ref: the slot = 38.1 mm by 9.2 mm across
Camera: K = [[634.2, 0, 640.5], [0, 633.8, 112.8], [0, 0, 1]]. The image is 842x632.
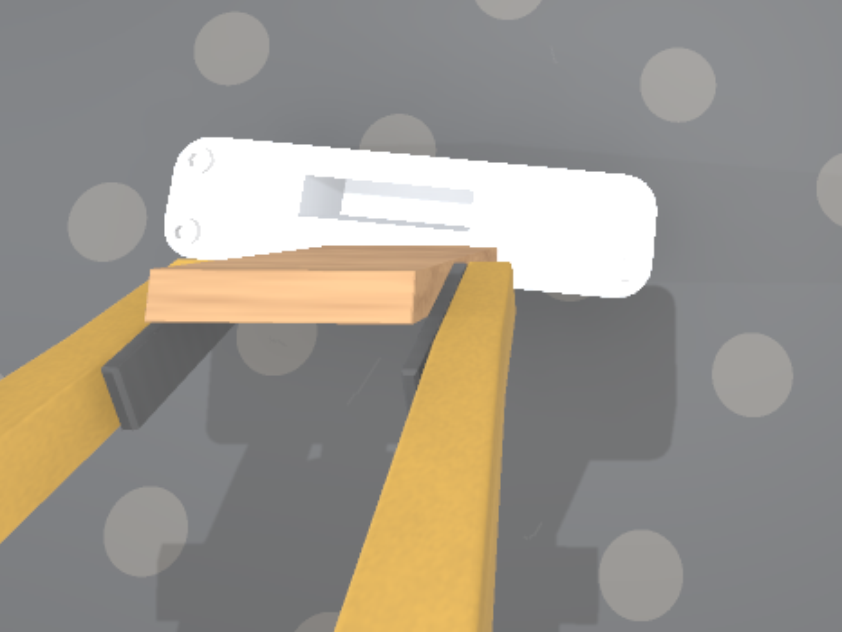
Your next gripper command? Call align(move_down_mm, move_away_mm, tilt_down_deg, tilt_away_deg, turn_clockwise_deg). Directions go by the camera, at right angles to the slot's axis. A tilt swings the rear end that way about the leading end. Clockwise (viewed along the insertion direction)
align(-13.3, 6.4, 0, 0, 5)
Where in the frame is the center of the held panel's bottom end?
(413, 261)
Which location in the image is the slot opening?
(386, 203)
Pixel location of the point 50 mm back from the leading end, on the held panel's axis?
(283, 295)
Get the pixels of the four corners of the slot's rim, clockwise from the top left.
(304, 174), (474, 190), (468, 232), (297, 216)
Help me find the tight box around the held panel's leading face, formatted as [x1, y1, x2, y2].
[328, 244, 498, 279]
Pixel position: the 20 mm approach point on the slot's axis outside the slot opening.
(344, 203)
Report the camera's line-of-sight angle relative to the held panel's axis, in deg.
20 deg
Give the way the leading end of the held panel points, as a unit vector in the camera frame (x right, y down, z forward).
[0.00, 0.14, 0.99]
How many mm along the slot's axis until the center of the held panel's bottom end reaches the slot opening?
3.3 mm
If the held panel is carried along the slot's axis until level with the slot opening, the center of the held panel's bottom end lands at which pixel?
(419, 260)
